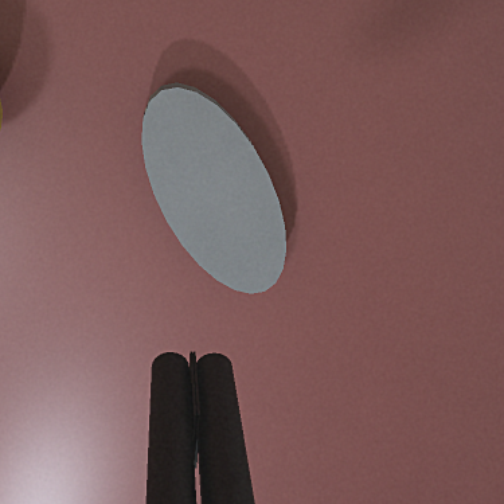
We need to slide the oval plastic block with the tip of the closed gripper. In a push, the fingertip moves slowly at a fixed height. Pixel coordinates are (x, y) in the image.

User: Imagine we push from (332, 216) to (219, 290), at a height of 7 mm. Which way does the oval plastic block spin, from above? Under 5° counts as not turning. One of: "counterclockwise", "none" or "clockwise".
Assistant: clockwise

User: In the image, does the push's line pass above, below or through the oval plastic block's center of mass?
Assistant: Below it

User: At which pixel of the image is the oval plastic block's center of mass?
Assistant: (215, 193)

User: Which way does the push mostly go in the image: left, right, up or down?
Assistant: left
